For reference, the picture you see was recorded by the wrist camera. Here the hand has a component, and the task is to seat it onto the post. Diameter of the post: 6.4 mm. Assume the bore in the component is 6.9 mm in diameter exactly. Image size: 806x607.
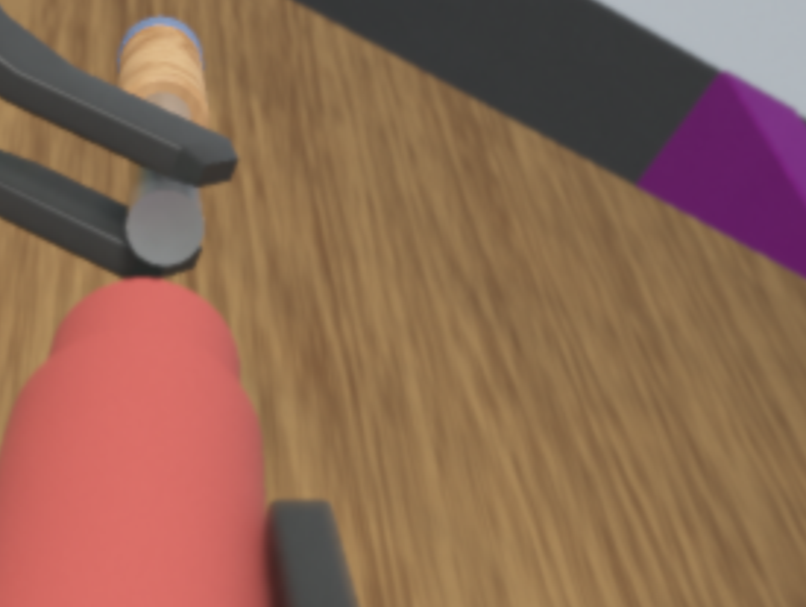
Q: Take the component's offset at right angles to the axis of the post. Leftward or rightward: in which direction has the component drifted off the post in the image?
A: Leftward
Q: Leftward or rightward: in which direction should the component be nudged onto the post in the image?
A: Rightward
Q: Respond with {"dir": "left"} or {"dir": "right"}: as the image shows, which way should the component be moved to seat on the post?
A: {"dir": "right"}
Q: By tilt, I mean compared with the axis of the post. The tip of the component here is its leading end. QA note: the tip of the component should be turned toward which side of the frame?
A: Left
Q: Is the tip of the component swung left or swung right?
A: It's swung right.
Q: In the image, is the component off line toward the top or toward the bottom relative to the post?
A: Toward the bottom
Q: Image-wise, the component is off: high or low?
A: Low
